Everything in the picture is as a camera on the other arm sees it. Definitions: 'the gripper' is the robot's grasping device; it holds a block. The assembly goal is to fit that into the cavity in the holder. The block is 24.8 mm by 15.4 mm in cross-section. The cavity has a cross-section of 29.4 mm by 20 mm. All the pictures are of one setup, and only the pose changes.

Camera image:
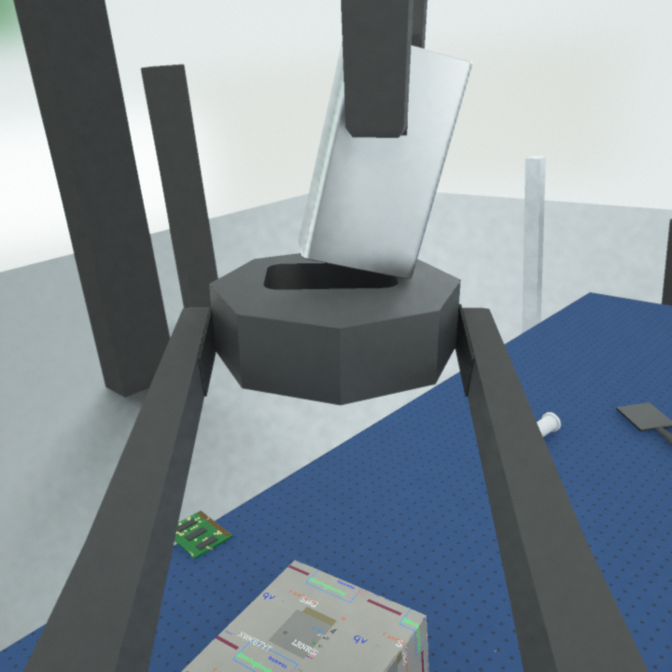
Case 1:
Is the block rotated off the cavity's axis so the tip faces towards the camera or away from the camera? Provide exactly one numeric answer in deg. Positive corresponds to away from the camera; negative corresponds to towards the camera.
-2
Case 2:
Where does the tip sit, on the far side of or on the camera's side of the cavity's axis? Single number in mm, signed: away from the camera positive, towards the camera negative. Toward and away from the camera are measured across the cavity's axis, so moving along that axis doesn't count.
0
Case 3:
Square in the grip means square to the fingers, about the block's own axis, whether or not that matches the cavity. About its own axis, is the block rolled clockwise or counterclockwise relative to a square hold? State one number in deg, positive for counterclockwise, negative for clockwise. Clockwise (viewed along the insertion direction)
18
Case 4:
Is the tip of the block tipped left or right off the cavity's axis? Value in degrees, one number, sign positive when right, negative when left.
-14
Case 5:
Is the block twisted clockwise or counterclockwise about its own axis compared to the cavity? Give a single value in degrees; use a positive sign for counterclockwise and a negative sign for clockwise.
5
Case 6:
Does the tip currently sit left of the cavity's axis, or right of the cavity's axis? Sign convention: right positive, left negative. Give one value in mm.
5
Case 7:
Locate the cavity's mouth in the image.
[330, 275]
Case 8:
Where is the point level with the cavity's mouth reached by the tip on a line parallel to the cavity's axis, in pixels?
[353, 274]
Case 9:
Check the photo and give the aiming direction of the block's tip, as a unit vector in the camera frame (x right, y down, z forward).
[-0.23, 0.91, 0.34]

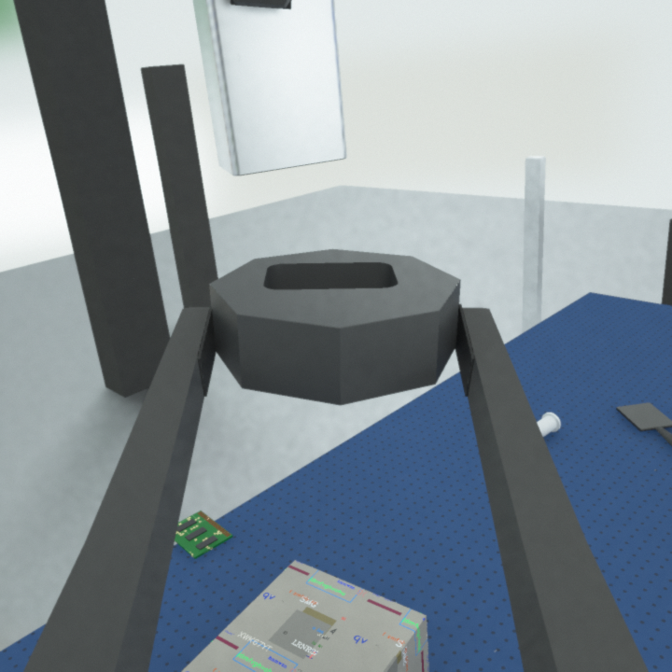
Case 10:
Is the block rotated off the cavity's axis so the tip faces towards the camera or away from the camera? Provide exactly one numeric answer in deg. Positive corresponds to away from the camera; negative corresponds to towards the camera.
2
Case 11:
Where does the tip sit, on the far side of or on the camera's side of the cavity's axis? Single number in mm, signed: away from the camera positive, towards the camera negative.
1
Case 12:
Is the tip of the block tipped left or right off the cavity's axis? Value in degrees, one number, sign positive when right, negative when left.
5
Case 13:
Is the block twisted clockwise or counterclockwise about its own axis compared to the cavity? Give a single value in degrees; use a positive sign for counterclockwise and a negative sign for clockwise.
19
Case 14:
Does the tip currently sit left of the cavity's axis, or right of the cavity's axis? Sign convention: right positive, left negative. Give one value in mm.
-10
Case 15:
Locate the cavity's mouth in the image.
[330, 275]
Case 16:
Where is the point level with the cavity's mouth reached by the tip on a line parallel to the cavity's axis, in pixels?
[286, 275]
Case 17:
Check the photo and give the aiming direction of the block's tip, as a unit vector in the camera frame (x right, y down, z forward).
[0.09, 0.90, 0.42]
